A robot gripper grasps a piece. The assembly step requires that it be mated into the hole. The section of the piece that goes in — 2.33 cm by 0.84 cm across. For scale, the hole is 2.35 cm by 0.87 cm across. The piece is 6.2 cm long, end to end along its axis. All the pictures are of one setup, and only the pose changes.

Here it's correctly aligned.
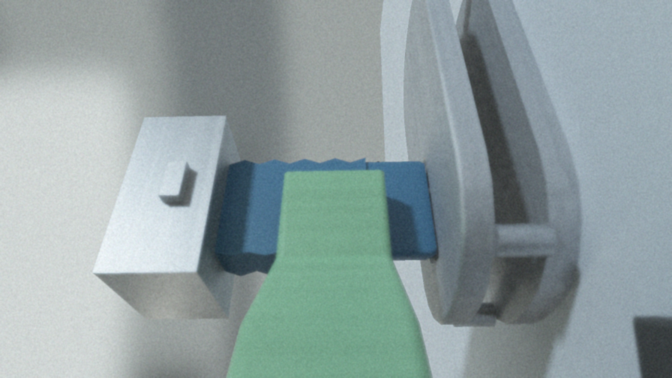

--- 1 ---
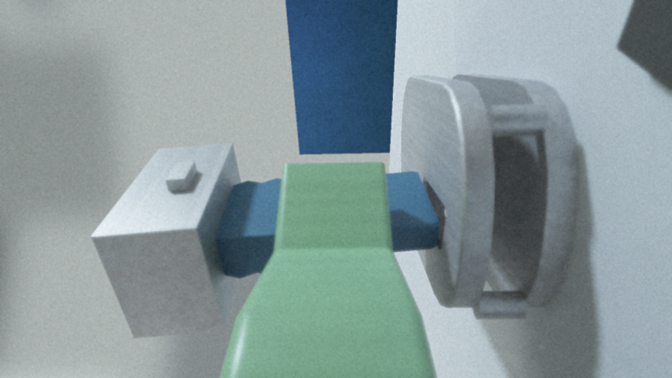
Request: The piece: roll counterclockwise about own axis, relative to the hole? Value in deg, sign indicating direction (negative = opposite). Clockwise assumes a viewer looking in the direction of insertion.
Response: -13
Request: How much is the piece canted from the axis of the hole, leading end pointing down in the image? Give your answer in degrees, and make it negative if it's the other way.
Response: -4
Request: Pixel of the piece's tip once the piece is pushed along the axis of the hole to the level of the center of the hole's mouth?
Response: (430, 210)

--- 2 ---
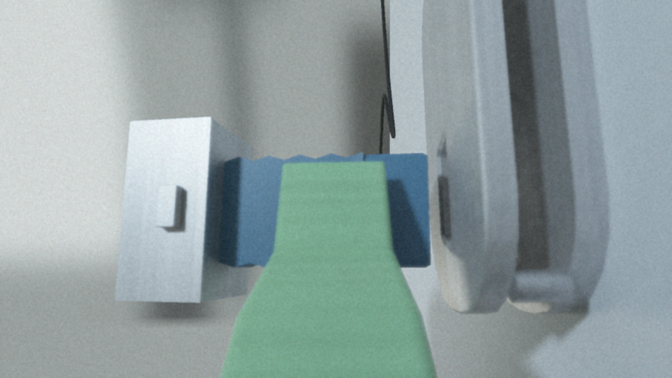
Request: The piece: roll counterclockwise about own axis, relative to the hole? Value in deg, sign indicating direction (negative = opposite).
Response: 0
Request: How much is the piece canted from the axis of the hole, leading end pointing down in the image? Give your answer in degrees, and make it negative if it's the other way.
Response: 0
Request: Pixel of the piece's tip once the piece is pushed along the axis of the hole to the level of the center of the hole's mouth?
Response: (444, 210)

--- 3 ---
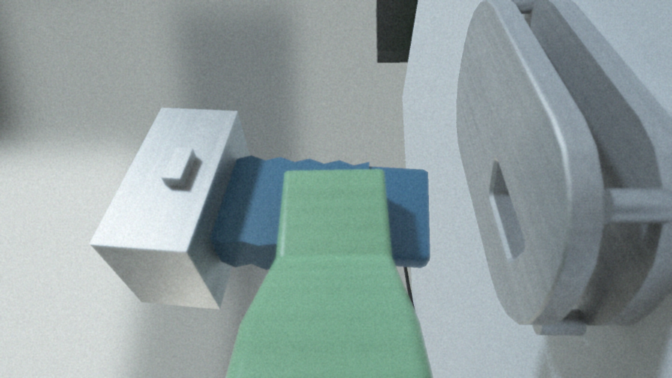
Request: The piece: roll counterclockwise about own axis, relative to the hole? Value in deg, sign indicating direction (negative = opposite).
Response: -6
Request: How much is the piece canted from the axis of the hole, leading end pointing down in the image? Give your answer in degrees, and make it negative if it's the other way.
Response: 4
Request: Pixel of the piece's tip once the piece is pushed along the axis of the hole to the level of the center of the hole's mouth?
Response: (499, 222)

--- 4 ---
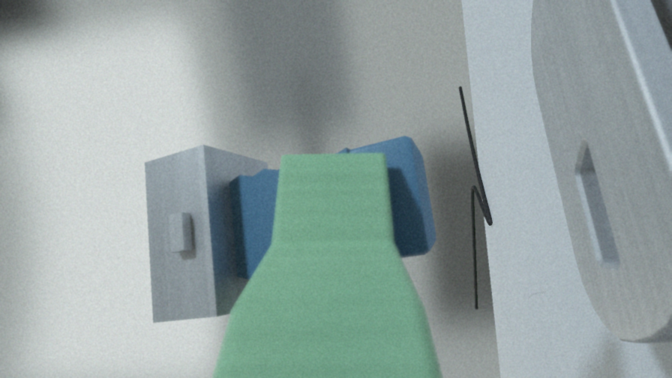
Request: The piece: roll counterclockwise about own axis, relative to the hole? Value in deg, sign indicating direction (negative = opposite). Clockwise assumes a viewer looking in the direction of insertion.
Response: -16
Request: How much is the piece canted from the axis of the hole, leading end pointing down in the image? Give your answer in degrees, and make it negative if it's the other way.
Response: -5
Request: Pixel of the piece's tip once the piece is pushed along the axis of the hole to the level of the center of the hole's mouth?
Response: (589, 179)

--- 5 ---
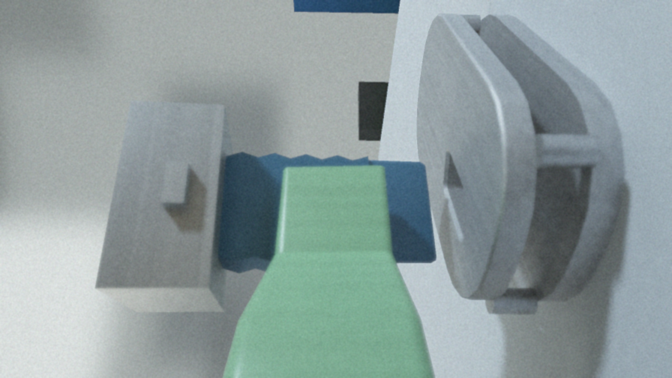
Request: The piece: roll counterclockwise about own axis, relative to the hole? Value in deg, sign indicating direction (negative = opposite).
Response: -30
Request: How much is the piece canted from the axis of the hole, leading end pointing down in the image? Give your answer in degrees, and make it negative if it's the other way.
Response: 0
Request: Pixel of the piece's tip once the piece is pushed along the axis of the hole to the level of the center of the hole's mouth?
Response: (448, 216)

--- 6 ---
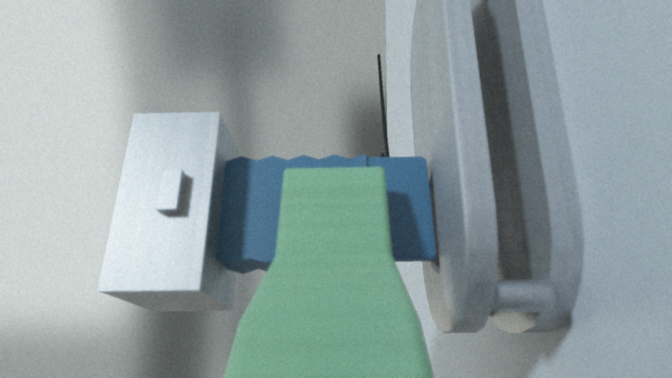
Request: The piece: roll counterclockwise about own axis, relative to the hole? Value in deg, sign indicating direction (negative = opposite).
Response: 6
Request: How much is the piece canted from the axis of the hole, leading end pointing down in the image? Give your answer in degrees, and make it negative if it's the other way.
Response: 0
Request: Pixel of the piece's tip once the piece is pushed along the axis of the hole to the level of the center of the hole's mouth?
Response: (432, 211)

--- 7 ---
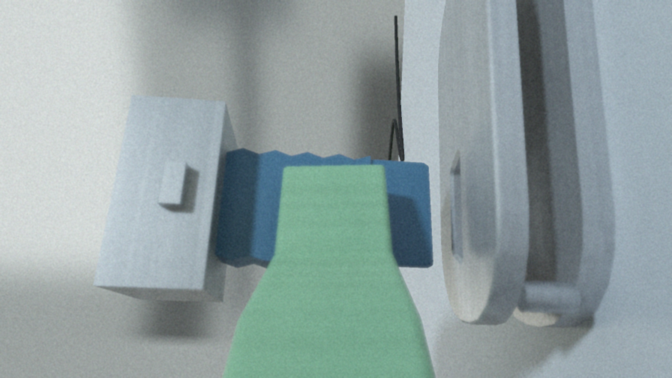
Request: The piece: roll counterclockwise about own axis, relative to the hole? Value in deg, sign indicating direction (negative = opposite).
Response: 7
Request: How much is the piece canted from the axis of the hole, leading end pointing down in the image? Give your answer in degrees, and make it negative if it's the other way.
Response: 1
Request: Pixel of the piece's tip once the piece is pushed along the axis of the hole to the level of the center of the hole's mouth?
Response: (455, 218)
